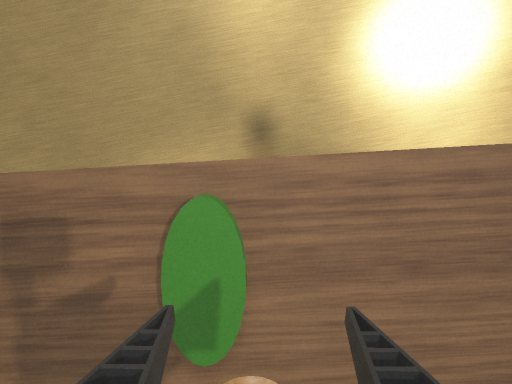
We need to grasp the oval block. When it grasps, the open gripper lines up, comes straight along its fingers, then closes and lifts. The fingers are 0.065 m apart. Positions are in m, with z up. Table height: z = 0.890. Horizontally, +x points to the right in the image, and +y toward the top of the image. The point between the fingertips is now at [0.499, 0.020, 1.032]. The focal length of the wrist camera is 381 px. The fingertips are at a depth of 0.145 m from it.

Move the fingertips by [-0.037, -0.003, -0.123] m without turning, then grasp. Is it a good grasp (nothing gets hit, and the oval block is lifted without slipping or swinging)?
No.
